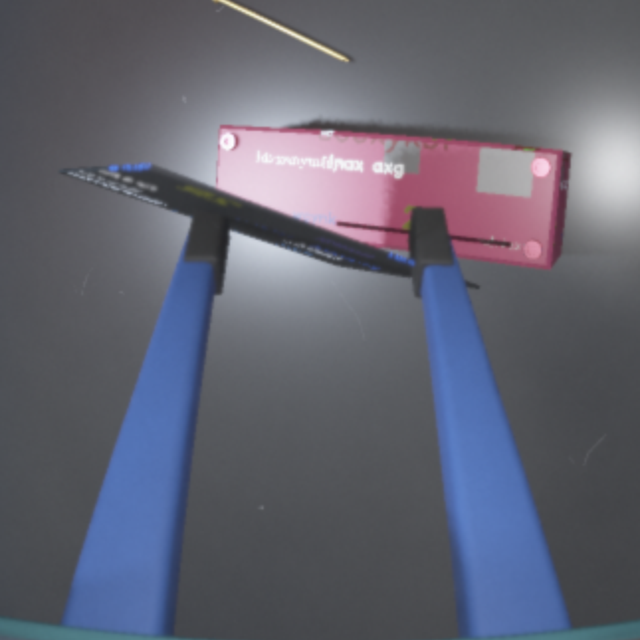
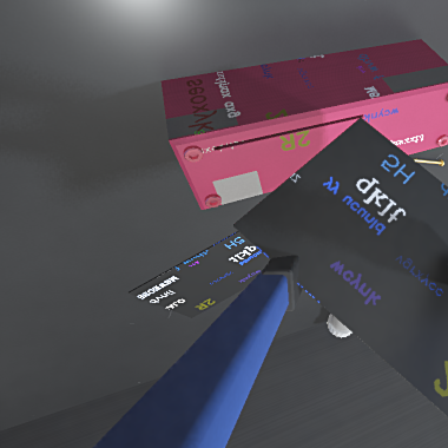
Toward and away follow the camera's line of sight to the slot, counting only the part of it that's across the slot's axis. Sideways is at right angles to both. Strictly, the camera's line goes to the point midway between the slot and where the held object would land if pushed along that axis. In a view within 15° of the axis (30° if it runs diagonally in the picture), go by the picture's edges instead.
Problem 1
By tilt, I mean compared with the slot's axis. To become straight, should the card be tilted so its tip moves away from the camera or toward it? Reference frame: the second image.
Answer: It should be tilted so its tip moves away from the camera.
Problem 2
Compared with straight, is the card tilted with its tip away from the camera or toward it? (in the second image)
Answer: It's tilted with its tip toward the camera.
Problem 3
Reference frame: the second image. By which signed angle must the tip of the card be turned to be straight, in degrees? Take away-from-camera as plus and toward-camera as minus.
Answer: +26°
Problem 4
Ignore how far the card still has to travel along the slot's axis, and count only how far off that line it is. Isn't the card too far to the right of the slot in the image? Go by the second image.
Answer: No
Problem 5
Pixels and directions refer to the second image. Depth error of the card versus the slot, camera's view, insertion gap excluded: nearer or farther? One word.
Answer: nearer
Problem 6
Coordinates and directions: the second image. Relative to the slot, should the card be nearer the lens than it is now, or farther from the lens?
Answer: Farther
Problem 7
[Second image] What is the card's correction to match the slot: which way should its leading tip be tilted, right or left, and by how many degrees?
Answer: Right, 24 degrees
